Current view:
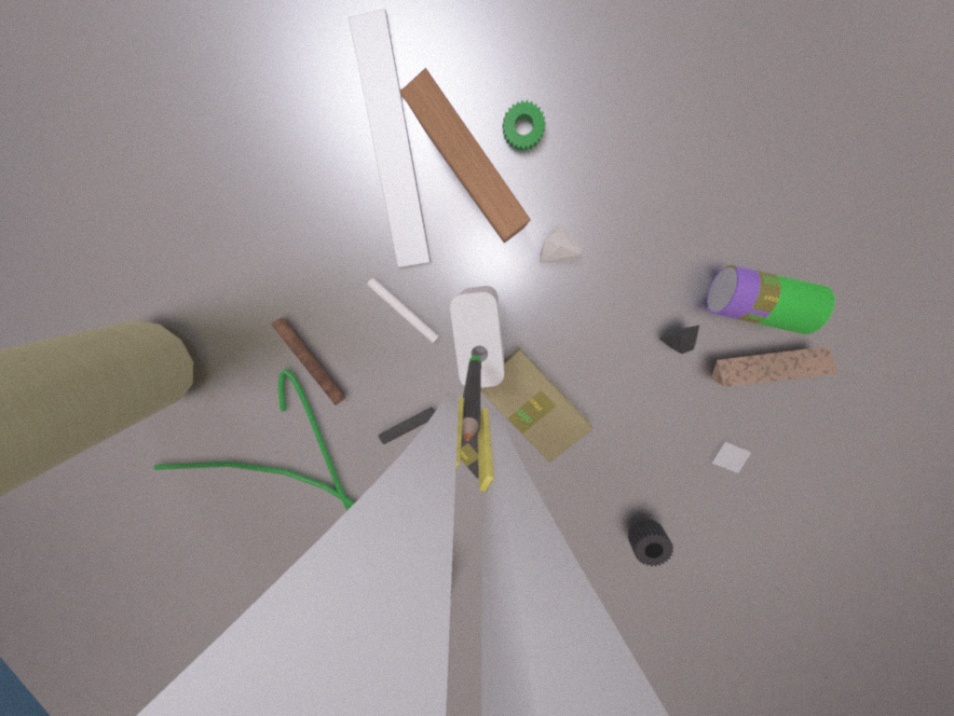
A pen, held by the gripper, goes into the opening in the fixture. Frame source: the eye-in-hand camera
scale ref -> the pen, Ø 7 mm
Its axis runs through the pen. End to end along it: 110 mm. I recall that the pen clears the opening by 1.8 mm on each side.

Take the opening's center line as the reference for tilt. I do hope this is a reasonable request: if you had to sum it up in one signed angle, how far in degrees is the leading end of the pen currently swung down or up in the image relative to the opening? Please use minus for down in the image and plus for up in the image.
-3°
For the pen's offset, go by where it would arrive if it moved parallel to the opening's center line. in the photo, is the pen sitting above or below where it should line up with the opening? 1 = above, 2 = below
1
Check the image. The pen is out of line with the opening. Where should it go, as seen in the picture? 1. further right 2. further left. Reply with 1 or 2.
1
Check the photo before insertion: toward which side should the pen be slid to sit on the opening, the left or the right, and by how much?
The right, 1.0 mm
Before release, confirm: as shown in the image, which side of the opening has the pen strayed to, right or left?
Left
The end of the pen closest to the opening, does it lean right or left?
It leans left.
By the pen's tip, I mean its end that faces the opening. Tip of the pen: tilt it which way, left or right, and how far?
3° to the right
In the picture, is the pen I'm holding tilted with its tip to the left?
Yes
